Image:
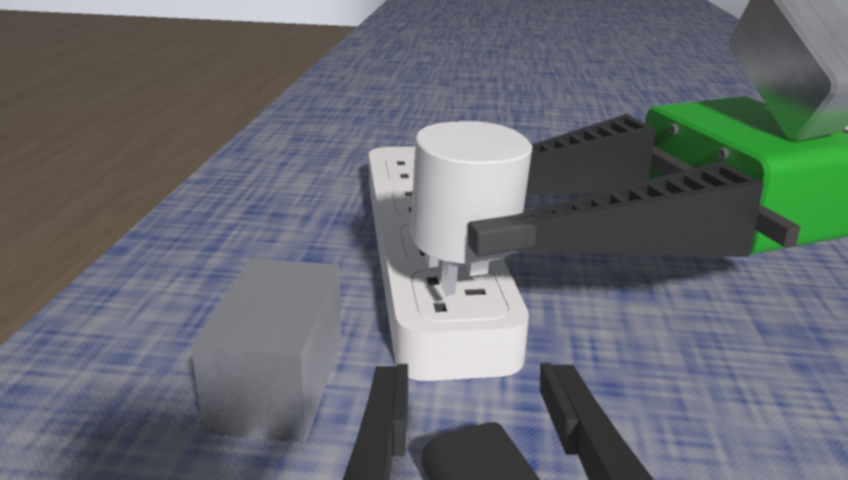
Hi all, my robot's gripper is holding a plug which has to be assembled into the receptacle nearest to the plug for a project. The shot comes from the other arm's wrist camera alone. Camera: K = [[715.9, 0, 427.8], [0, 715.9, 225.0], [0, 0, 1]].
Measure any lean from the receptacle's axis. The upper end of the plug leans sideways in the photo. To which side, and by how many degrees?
Right, 2°

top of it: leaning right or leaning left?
right

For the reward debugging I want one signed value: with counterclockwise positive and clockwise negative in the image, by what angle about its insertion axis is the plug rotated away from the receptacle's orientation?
10°

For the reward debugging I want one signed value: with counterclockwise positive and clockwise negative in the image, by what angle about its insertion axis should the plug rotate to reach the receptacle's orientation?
-10°

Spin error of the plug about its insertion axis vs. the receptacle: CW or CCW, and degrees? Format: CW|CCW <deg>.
CCW 10

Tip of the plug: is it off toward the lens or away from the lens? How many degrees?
Away from the lens, 3°

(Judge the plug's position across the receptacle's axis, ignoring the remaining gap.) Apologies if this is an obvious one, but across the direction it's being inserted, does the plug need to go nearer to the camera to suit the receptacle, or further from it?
further
